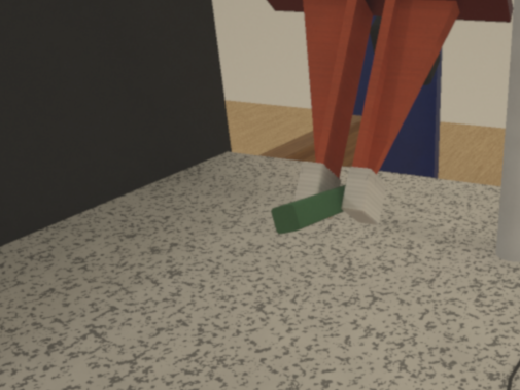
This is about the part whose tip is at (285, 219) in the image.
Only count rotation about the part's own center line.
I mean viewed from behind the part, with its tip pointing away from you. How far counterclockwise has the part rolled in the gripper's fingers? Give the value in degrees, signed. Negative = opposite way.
-17

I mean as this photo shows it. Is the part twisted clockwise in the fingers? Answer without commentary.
no
